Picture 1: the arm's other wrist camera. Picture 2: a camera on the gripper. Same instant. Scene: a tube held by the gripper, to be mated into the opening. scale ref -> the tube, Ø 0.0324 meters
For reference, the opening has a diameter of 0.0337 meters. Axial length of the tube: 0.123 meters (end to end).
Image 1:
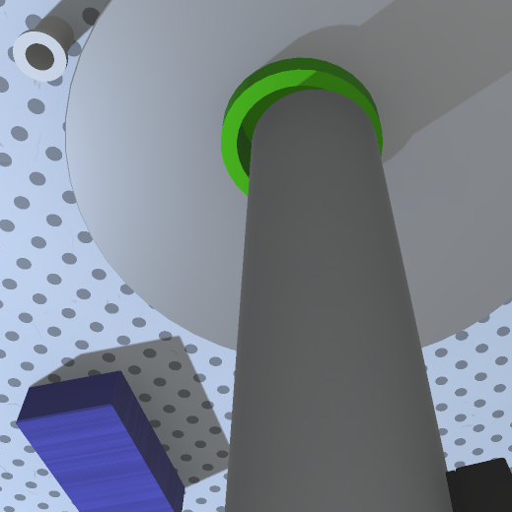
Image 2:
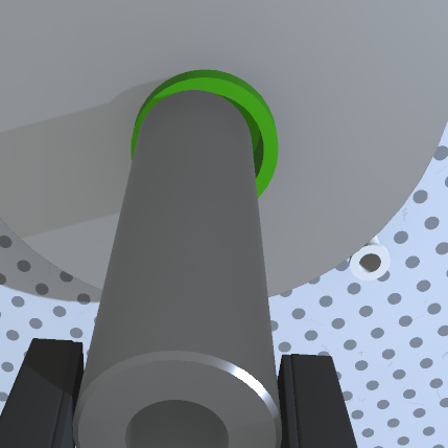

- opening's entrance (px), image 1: (302, 147)
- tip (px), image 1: (314, 148)
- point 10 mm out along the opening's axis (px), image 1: (303, 166)
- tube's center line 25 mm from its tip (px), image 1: (318, 199)
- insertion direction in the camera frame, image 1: [-0.04, -0.61, 0.79]
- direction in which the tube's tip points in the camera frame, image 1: [-0.04, -0.61, 0.79]
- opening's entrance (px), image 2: (204, 152)
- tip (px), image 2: (194, 148)
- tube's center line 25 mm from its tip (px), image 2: (192, 183)
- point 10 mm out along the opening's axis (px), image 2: (203, 166)
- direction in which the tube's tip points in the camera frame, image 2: [0.03, -0.58, 0.81]
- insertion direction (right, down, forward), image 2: [0.03, -0.58, 0.81]
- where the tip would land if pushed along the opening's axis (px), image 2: (194, 147)
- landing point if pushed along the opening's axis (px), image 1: (314, 148)
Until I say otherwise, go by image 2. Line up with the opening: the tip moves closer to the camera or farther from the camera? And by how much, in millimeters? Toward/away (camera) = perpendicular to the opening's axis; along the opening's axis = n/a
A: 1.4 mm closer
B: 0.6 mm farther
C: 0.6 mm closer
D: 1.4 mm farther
D
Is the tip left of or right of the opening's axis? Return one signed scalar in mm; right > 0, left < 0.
-2.9
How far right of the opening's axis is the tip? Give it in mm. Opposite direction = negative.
-2.9
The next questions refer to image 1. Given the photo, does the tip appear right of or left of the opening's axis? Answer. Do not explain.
right
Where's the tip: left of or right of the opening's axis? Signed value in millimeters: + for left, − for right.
-3.2
